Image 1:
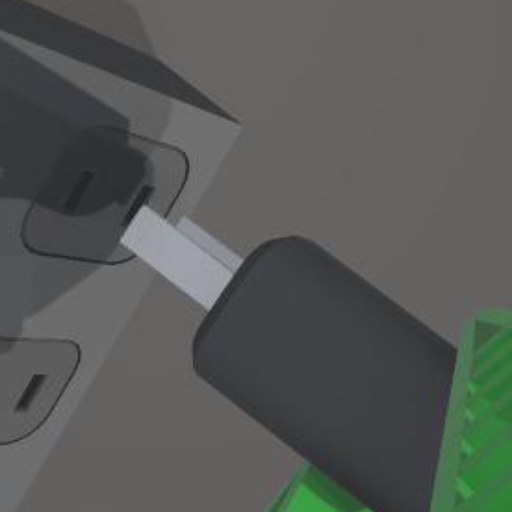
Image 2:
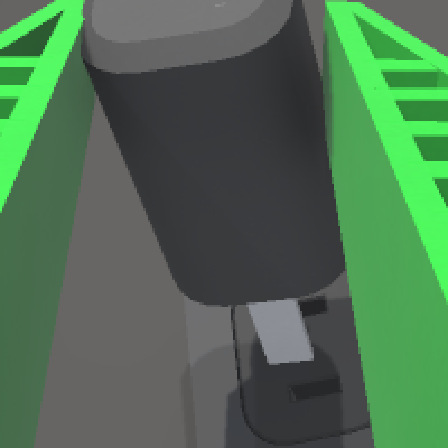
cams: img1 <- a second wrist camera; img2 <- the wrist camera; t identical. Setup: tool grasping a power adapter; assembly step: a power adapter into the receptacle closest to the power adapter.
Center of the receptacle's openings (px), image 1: x=110, y=200
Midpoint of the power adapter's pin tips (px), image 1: x=153, y=227
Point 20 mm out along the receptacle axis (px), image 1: x=198, y=276
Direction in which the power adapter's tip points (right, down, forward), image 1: [-0.79, -0.60, 0.12]
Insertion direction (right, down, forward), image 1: [-0.74, -0.60, 0.30]
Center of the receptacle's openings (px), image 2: x=308, y=347
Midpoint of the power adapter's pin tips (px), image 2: x=291, y=320
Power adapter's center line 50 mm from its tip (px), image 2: x=209, y=71
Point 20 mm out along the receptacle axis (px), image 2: x=283, y=287
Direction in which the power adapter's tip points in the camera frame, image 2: [0.22, 0.76, 0.62]
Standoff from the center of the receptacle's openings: 8.7 mm
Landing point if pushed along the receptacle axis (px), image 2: x=301, y=345
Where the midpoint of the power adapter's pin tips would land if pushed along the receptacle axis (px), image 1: x=115, y=195

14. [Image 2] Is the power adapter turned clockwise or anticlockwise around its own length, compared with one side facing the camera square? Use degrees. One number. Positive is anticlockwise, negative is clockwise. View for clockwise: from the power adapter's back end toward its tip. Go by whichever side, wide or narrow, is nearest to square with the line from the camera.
-14.8

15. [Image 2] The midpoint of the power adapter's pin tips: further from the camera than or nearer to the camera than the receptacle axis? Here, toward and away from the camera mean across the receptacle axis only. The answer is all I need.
Further

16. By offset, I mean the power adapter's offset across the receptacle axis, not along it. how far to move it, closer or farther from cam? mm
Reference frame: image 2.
closer, 0.7 mm

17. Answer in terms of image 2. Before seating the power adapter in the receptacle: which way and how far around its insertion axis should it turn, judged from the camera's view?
counterclockwise 5.7°

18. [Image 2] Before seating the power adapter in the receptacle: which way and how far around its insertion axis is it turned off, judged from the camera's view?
clockwise 5.7°

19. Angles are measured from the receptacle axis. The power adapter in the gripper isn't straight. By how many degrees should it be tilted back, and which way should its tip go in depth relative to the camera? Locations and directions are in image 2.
10.3°, tip away from the camera

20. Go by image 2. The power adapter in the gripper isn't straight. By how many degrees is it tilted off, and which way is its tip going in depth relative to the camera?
10.3°, tip toward the camera

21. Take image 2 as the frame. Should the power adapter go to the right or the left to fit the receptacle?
It should go to the right.

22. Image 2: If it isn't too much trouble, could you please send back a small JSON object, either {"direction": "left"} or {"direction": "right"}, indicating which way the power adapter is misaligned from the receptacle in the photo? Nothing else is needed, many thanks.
{"direction": "left"}
